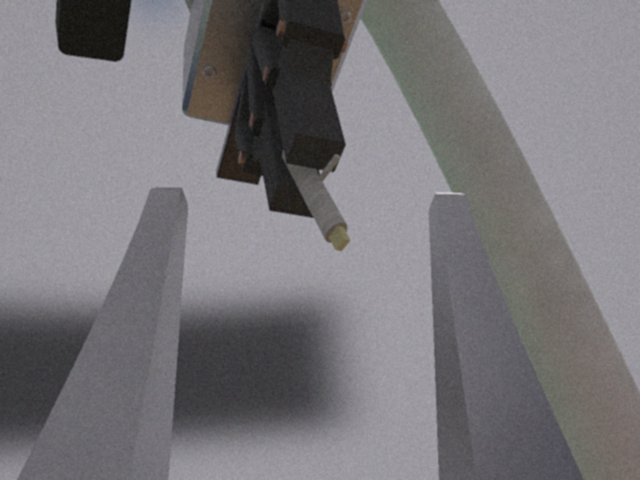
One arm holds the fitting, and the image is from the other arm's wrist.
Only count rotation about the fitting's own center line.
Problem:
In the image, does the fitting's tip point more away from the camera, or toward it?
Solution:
toward

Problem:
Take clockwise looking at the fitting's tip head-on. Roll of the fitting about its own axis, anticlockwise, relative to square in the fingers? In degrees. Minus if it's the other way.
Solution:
-16

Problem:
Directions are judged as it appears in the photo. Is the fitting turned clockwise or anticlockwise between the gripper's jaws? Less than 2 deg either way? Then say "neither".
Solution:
clockwise
